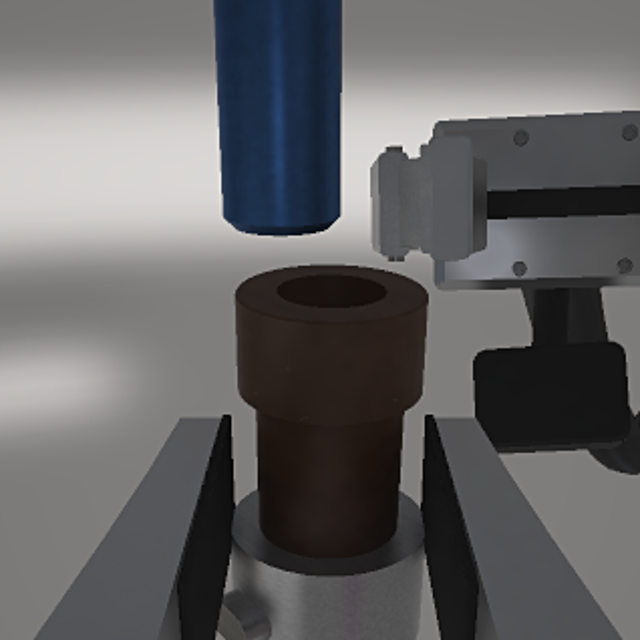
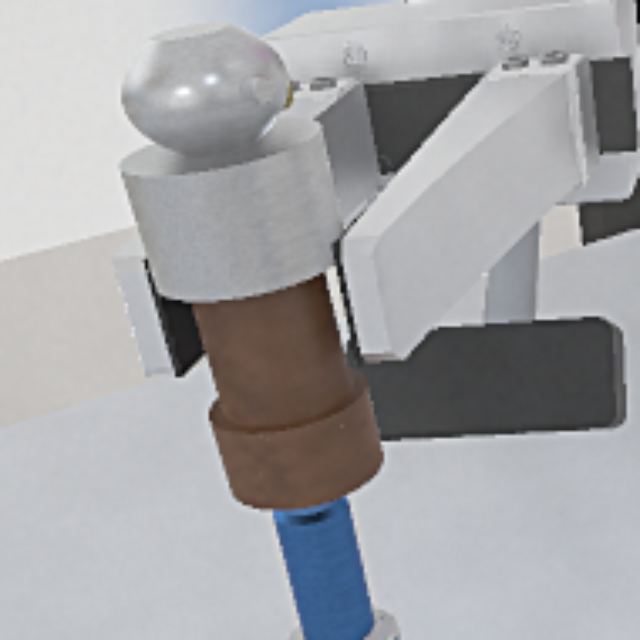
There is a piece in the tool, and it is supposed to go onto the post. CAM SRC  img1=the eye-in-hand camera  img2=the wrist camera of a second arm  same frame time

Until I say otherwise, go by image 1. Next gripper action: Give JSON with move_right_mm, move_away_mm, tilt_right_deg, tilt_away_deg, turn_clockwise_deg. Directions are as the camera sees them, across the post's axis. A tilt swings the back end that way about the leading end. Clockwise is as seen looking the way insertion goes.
{"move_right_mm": -5.7, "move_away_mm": -10.7, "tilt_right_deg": 1, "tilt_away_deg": -2, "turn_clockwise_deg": 0}
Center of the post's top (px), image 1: (282, 226)
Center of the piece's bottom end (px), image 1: (331, 290)
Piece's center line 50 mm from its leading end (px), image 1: (326, 618)
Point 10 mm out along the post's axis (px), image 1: (284, 315)
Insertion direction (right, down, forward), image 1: [0.00, -0.91, -0.41]
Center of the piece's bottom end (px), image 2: (308, 473)
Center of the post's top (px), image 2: (309, 500)
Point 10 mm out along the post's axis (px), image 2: (296, 445)
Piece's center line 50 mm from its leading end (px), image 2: (220, 142)
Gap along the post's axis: 10.1 mm
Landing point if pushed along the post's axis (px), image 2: (321, 530)
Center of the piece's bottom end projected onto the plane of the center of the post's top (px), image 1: (331, 208)
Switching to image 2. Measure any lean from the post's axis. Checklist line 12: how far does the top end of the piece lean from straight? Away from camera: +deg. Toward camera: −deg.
-2°
